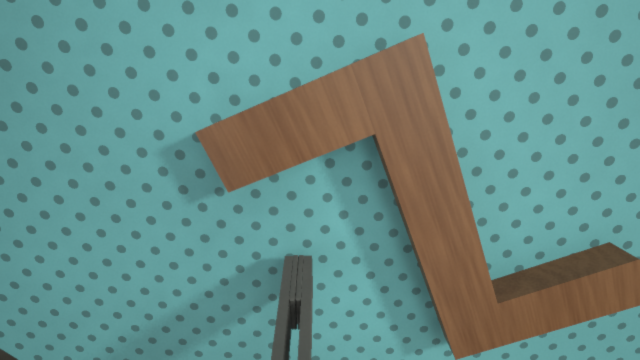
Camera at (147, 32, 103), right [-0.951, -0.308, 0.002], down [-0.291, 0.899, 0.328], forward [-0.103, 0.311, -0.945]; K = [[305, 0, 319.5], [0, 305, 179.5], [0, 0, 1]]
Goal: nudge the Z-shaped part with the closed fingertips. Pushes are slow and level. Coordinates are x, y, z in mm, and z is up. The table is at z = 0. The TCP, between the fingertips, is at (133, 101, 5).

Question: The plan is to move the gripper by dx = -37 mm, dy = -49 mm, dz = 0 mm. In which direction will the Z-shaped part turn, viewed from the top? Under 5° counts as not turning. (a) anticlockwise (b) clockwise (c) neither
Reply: b

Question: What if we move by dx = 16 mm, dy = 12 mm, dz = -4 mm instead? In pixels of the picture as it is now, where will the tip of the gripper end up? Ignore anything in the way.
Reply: (254, 276)
